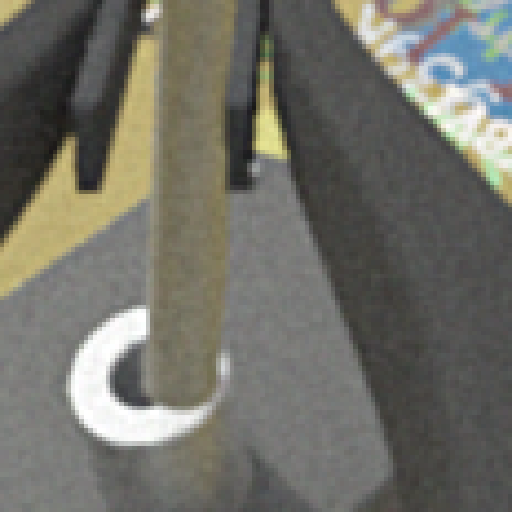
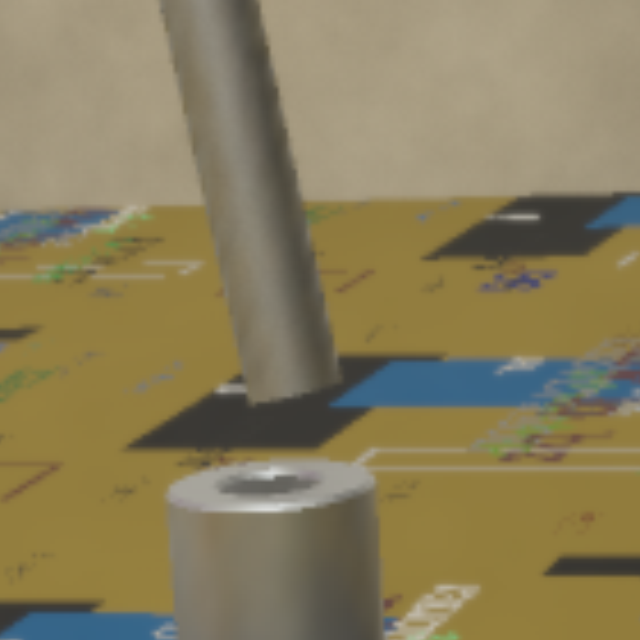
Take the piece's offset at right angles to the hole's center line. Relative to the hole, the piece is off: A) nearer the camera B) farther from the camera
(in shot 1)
A

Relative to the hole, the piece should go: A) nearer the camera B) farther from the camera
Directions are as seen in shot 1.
B

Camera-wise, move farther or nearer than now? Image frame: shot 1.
Farther

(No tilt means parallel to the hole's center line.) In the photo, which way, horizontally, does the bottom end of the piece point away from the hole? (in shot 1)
Left

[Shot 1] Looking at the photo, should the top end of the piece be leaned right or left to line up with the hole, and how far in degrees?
Left, 11°

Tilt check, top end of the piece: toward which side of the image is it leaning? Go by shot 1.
Right

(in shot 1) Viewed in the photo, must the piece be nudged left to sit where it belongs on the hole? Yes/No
Yes

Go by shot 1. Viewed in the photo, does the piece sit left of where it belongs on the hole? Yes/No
No

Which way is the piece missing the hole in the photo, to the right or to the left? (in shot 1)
It's missing it to the right.
